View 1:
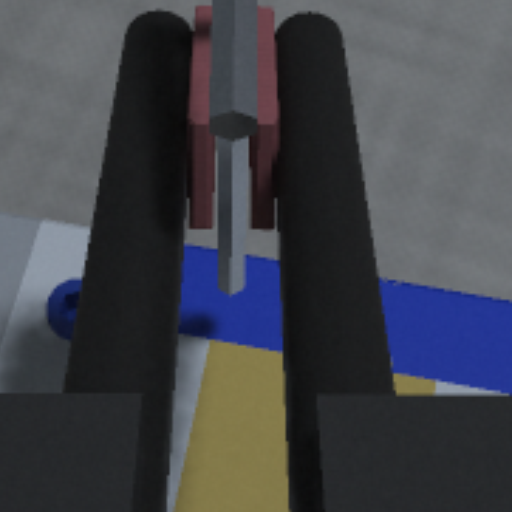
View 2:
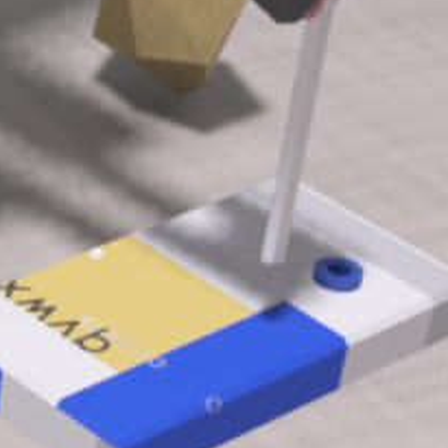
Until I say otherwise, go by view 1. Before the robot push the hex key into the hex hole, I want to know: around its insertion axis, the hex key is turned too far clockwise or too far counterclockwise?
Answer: Too far counterclockwise

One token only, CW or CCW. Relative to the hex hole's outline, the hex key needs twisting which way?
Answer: CW

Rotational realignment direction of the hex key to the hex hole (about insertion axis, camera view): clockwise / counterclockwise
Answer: clockwise

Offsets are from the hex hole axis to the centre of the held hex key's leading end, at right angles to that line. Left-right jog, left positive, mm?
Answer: 18.4 mm

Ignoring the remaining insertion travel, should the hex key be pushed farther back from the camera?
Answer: Yes.

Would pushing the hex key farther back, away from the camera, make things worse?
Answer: No
